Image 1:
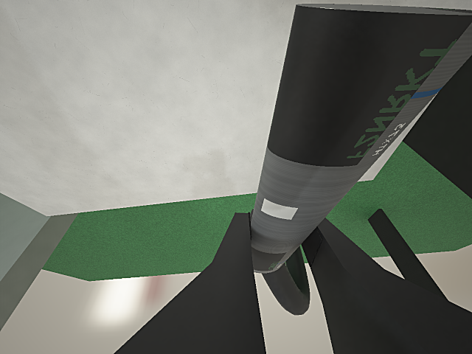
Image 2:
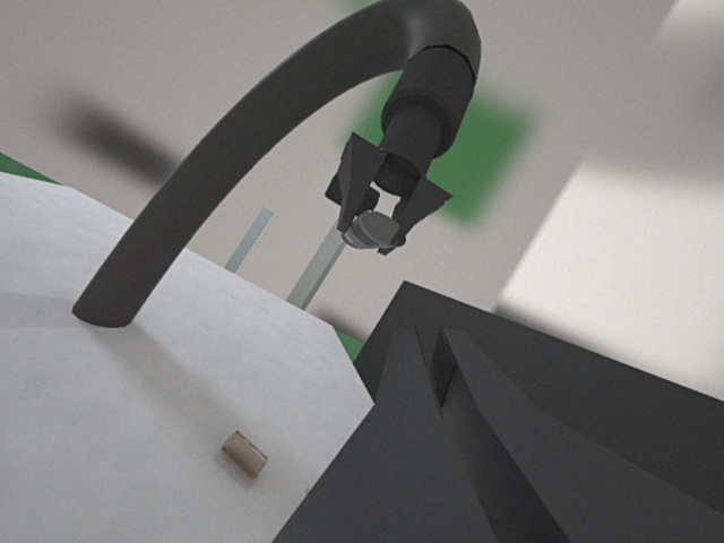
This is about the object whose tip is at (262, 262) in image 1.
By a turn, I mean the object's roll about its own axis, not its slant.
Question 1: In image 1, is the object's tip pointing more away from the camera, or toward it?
away
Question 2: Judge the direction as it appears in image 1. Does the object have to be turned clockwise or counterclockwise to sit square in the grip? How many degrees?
clockwise, 4.3 deg
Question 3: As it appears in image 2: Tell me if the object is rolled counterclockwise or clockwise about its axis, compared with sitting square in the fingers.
clockwise
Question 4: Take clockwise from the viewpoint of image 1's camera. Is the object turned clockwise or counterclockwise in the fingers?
counterclockwise
